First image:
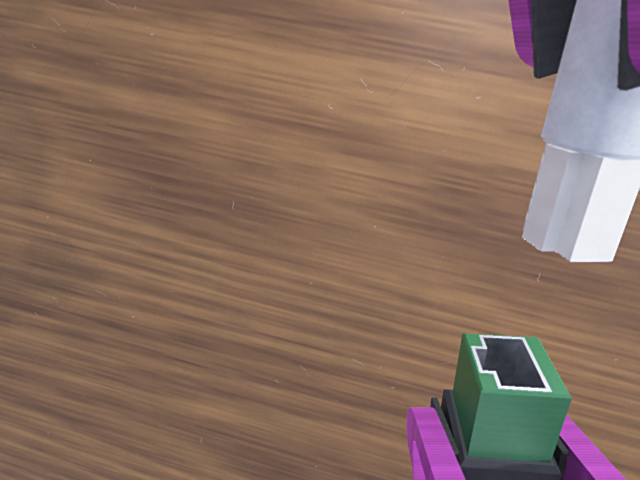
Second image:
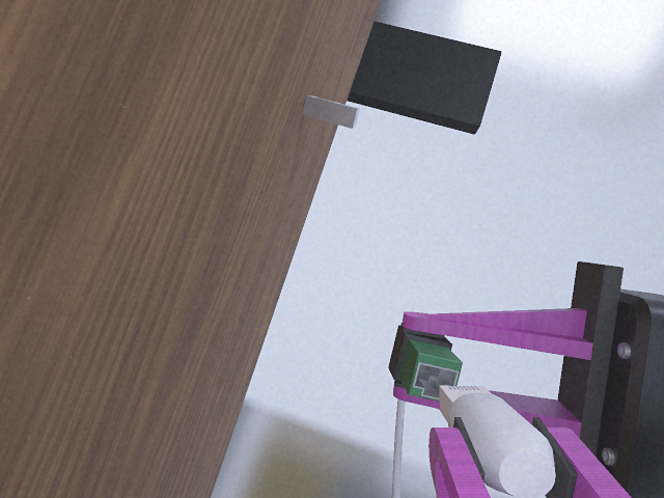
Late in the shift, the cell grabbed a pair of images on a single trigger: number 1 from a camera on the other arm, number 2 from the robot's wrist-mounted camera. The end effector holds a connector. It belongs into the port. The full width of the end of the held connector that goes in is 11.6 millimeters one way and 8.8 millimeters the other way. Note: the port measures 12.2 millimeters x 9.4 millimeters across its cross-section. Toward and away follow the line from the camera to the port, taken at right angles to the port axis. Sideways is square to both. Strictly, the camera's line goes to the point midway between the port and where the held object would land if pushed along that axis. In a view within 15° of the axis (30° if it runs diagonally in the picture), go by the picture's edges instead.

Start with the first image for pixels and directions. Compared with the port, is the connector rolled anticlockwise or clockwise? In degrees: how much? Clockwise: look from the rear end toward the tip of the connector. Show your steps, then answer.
Across its tip, its midline runs from (537, 245) to (589, 245)
Matched to the port, that would run from (534, 242) to (593, 248)
So it's rolled about 13° anticlockwise
So: anticlockwise, 13°
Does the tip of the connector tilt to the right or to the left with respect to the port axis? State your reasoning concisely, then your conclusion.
Tip at (563, 245)
20 mm back along its center line: (605, 111)
If it were straight, that would be at (599, 112)
The difference has a component of 6.4 px to the right
At about 8.77 px/mm, that's 6.4 / 8.77 = 0.7 mm
Its rear end leans asin(0.7 / 20) = 2° that way, so its tip points to the left
So: left
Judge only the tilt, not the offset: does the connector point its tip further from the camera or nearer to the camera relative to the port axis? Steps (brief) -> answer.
If it were straight, the connector would be seen about 66° from end-on
It's seen about 71° from end-on
Its rear end leans 71 - 66 = 5° further from the camera, so its tip points nearer to the camera
So: nearer
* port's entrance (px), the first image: (512, 361)
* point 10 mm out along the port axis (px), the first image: (523, 315)
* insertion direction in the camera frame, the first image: [0.02, 0.90, 0.43]
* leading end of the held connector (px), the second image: (461, 397)
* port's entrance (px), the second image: (435, 379)
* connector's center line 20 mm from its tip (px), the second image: (486, 427)
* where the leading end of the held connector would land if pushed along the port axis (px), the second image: (437, 368)
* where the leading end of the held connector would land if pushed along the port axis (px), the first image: (532, 361)
